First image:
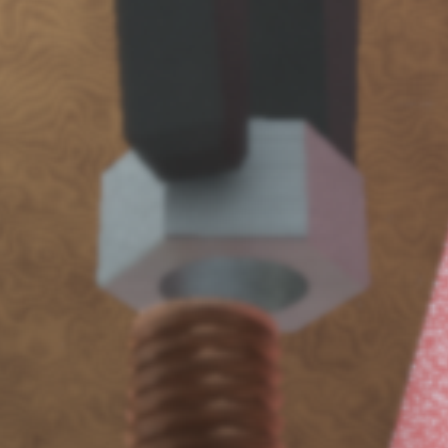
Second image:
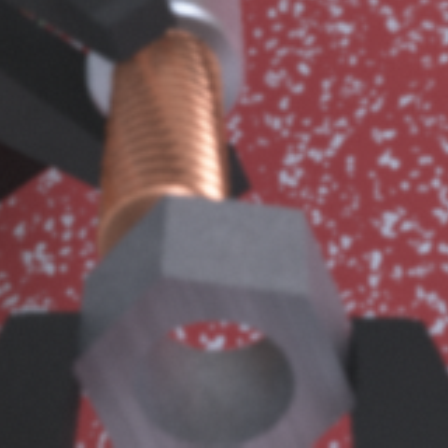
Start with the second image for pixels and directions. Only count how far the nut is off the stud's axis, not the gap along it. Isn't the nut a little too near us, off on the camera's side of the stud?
No

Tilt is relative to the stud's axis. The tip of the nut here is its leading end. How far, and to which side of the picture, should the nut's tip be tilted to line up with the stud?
2° to the left

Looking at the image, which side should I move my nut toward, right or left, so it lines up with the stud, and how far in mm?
Left, 4 mm

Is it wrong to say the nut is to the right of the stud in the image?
No

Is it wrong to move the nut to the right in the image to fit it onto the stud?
Yes
